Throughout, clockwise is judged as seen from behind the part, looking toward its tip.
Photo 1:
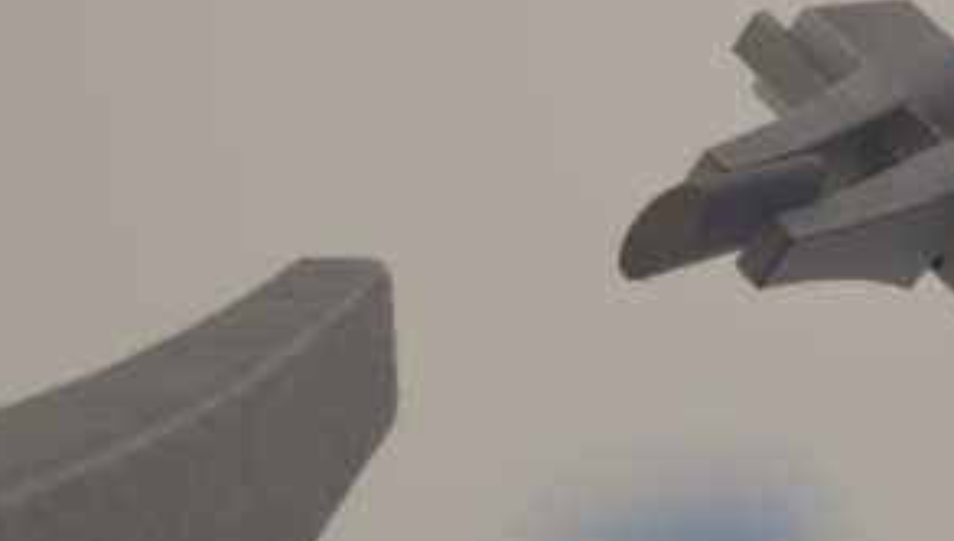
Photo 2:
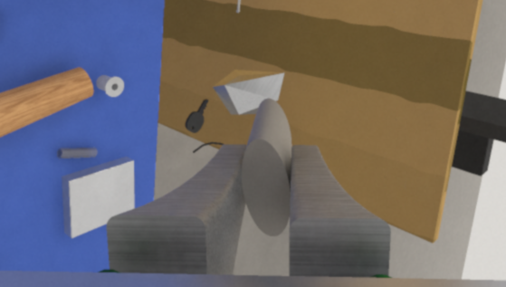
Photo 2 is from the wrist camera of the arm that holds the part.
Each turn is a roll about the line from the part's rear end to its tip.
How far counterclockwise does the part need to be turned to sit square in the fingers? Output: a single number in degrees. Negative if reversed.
-9
